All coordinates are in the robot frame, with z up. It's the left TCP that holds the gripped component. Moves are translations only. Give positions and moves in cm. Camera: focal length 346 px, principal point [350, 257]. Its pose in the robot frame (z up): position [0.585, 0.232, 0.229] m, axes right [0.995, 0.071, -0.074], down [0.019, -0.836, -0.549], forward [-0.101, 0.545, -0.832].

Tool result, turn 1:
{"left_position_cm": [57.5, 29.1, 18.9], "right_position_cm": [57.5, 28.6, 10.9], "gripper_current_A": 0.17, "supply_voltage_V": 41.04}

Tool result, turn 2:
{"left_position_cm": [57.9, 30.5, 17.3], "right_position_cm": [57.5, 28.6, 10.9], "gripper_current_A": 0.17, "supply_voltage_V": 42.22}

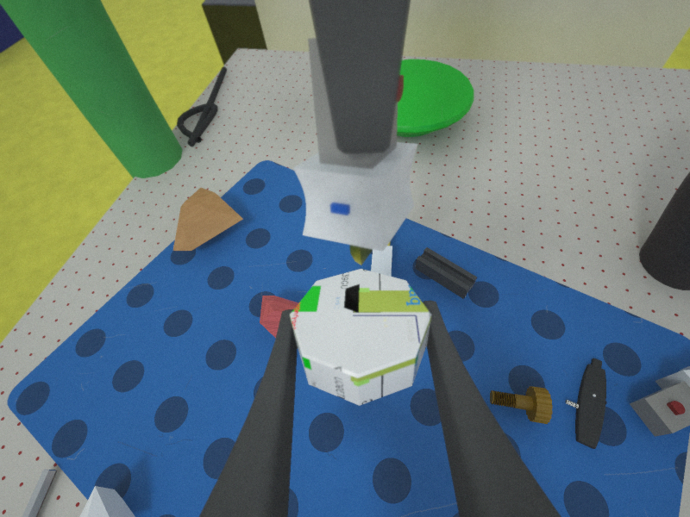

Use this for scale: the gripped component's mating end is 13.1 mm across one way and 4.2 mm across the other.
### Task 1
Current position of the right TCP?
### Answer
[57.5, 28.6, 10.9]
